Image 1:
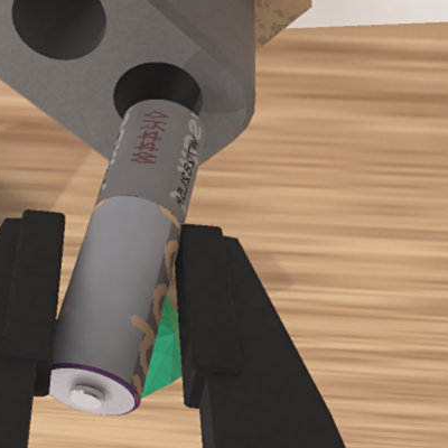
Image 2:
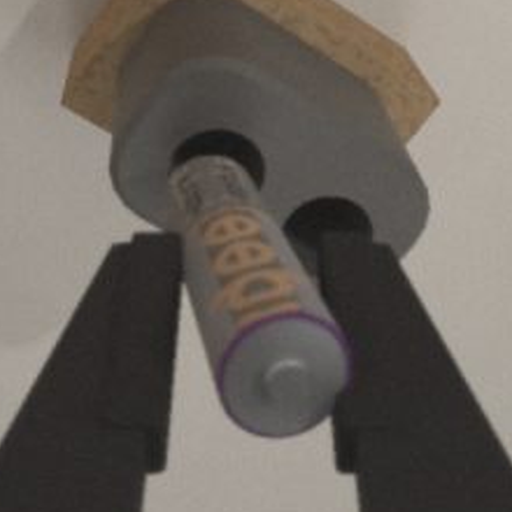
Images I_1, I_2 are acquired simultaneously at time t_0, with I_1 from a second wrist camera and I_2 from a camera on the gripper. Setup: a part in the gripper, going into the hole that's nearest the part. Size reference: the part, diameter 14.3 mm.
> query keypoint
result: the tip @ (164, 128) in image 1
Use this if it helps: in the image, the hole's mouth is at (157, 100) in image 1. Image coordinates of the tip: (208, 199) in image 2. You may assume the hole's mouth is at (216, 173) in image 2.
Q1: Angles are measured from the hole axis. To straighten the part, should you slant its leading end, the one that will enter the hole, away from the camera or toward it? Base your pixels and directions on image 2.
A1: toward

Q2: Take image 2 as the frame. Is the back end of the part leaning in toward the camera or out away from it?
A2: toward
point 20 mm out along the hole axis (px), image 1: (147, 174)

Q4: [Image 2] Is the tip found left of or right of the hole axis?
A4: left

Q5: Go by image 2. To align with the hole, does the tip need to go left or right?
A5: right
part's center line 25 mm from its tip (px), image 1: (130, 245)
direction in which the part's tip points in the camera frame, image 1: [0.23, -0.78, 0.59]
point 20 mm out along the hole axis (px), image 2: (224, 242)
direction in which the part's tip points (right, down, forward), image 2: [-0.19, -0.19, 0.96]
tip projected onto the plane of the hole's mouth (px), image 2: (205, 173)

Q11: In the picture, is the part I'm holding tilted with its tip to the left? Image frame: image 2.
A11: Yes

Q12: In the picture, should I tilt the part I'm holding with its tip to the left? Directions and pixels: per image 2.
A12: No
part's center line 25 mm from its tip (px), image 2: (239, 270)
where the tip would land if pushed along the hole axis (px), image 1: (167, 101)
